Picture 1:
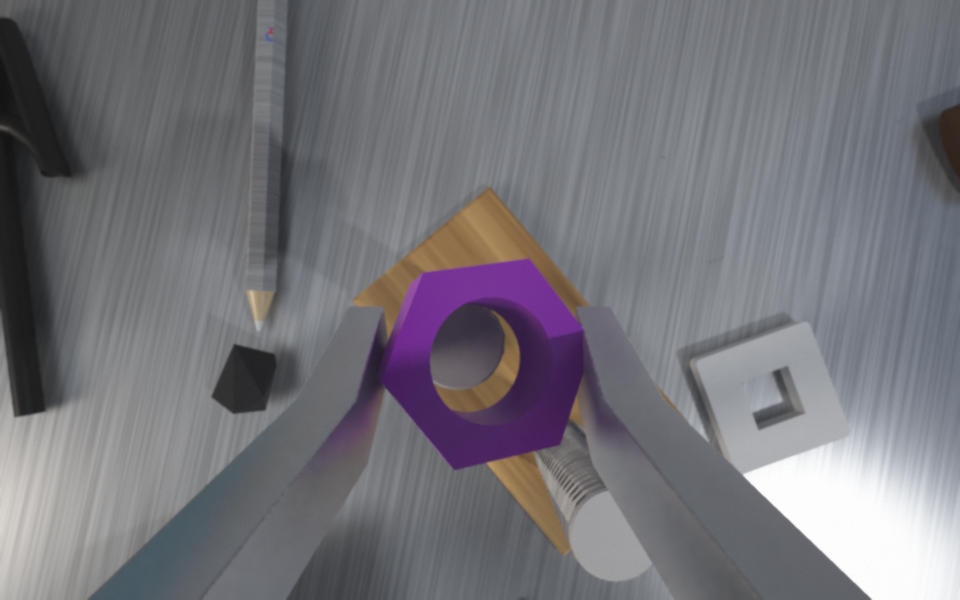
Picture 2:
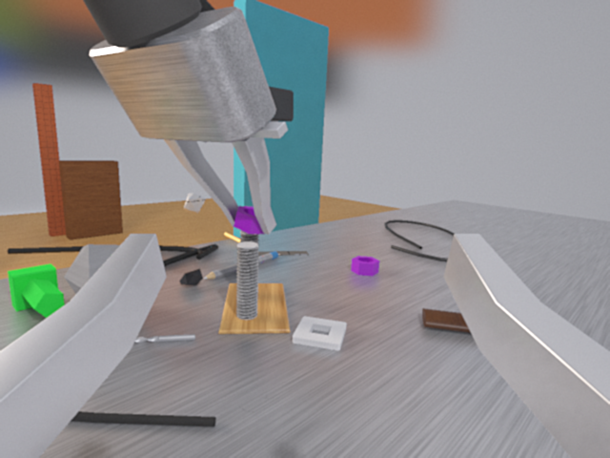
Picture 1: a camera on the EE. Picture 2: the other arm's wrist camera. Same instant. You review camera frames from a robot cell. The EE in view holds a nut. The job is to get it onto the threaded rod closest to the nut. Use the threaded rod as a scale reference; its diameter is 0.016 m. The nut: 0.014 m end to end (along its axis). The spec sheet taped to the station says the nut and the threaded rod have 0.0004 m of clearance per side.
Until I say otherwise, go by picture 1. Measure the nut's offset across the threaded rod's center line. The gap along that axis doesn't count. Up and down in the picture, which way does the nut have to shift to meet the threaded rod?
Up

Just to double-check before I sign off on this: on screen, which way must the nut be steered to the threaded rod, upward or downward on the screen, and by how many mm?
Upward, 2.0 mm

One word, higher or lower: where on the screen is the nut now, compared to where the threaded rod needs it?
lower

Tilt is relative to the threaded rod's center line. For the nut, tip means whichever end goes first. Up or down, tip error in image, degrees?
Down 3°

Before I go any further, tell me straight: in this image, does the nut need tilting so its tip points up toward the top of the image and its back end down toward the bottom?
Yes

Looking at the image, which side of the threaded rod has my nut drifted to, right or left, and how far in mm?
Right, 1.9 mm

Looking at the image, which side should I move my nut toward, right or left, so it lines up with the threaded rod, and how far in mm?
Left, 1.9 mm

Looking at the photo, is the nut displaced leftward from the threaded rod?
No

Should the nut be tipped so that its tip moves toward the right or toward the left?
Its tip should move toward the right.

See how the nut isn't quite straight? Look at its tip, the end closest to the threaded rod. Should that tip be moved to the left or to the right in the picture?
Right
